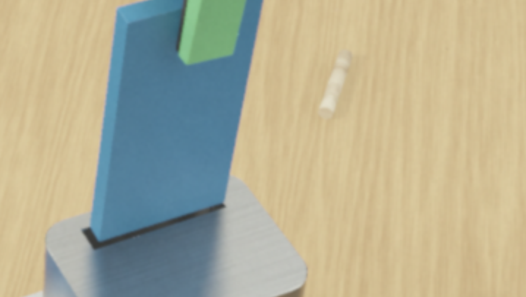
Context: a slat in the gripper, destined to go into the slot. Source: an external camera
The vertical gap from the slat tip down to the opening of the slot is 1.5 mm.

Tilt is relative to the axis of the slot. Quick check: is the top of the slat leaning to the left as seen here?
No.
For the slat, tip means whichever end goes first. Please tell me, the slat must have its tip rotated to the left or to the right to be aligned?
To the right.
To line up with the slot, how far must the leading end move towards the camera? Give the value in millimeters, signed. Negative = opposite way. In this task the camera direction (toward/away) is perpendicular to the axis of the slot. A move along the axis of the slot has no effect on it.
0
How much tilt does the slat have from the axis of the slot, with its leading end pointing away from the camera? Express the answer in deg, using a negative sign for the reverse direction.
3.0
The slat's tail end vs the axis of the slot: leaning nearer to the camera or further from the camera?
Nearer
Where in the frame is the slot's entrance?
(154, 218)
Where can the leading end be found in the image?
(157, 213)
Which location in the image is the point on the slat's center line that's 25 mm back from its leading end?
(166, 158)
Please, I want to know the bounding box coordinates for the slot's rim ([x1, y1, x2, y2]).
[81, 188, 225, 249]
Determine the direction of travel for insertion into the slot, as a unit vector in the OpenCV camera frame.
[-0.05, 0.77, 0.64]
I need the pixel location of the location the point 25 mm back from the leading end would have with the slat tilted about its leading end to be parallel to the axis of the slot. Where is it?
(163, 154)
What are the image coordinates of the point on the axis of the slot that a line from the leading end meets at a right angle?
(154, 214)
